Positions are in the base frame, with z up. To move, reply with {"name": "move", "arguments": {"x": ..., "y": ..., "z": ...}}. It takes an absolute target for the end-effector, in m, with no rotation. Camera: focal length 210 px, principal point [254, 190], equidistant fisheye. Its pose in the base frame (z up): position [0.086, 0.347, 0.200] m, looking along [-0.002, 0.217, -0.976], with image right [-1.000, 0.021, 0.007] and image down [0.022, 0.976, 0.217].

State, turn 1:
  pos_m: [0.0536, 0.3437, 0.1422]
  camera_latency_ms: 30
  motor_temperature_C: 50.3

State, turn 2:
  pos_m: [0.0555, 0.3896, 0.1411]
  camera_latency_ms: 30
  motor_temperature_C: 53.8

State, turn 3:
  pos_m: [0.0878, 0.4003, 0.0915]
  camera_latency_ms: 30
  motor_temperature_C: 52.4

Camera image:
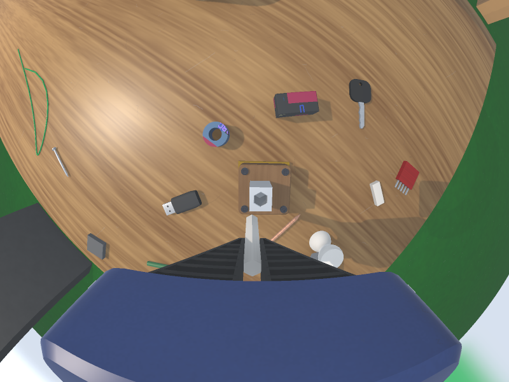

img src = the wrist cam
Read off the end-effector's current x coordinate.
0.0878

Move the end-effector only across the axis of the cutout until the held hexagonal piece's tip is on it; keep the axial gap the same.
{"name": "move", "arguments": {"x": 0.0810, "y": 0.3854, "z": 0.0915}}

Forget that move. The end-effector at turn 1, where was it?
[0.0536, 0.3437, 0.1422]
